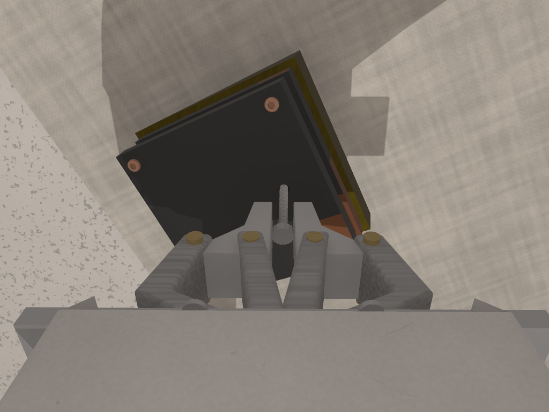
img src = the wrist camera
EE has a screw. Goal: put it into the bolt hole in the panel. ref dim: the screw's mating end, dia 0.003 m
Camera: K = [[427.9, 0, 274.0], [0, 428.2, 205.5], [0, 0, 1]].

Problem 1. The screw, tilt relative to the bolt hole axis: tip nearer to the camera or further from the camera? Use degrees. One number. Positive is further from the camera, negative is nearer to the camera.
-7

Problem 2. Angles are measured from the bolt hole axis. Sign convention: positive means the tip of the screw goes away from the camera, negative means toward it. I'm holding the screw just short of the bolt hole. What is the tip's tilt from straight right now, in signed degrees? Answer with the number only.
-7

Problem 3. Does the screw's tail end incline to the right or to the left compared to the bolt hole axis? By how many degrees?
right, 12 deg

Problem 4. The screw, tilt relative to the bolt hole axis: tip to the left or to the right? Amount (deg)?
left, 12 deg

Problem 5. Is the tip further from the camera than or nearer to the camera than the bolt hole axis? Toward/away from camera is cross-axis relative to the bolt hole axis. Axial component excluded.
nearer

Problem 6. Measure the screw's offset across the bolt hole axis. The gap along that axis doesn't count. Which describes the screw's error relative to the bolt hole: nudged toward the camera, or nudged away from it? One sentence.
It's nudged toward the camera.
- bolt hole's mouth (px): [285, 189]
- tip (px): [283, 187]
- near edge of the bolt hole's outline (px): [286, 185]
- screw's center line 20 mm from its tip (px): [283, 225]
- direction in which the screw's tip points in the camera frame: [0.03, -0.64, 0.77]
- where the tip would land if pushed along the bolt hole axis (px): [285, 184]
